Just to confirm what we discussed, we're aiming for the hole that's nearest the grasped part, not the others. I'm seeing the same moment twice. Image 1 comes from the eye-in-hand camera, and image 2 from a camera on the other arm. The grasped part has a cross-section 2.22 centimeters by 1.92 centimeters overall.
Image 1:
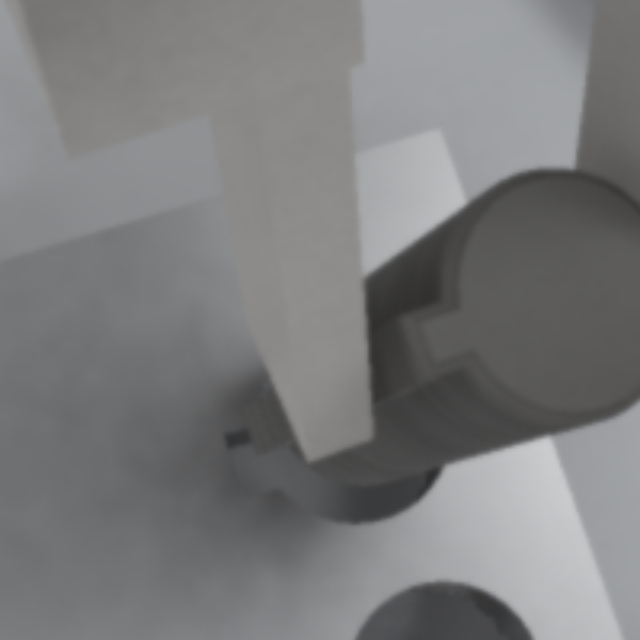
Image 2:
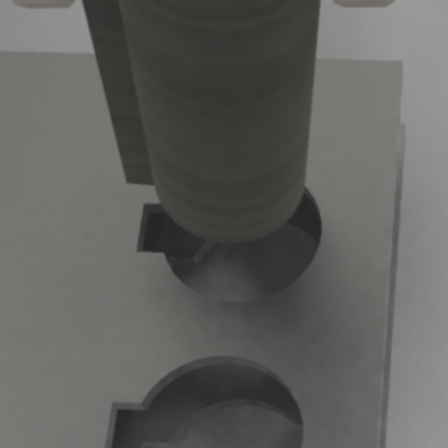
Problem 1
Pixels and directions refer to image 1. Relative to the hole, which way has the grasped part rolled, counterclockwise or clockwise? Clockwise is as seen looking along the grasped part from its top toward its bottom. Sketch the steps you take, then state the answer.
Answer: Across its bottom, its midline runs from (330, 318) to (385, 471)
Matched to the hole, that would run from (332, 317) to (383, 472)
So it's rolled about 2° counterclockwise
Answer: Counterclockwise
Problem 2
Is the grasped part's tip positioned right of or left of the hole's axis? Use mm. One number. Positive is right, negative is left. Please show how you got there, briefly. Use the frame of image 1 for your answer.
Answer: Bottom at (357, 395), hole at (355, 425)
Gap along the axis ≈ 9.5 mm
Pushed straight in, it lands at (349, 409)
Its miss has a component of 6.3 px left
Scale that way ≈ 9.05 px/mm
Offset = 6.3 / 9.05 = 0.7 mm
Answer: -0.7
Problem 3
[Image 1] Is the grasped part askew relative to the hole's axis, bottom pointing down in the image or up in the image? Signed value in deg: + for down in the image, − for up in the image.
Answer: -2
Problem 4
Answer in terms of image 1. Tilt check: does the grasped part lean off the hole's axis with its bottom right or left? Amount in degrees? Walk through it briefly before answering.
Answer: Bottom at (357, 395)
50 mm back along its center line: (543, 306)
If it were straight, that would be at (425, 280)
The difference has a component of 120.4 px right
At about 13.19 px/mm, that's 120.4 / 13.19 = 9.1 mm
Its top leans asin(9.1 / 50) = 10° that way, so its bottom points left
Answer: 10° left
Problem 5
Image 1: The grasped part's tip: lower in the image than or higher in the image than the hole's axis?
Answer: Higher
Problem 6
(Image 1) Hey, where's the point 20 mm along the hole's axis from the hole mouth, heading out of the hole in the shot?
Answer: (375, 394)
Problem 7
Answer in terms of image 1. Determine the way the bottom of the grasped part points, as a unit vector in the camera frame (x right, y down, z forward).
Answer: [-0.32, 0.07, 0.94]
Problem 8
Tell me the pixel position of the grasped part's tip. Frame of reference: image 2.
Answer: (230, 178)
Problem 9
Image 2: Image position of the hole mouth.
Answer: (241, 230)
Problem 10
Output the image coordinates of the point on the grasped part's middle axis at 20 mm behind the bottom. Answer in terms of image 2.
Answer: (225, 89)
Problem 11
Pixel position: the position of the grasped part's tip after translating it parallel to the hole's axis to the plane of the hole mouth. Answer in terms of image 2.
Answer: (242, 218)
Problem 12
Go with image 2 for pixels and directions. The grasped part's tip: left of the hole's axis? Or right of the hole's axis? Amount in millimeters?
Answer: 0.6 mm right
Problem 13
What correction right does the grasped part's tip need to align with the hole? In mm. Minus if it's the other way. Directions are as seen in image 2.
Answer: -0.6
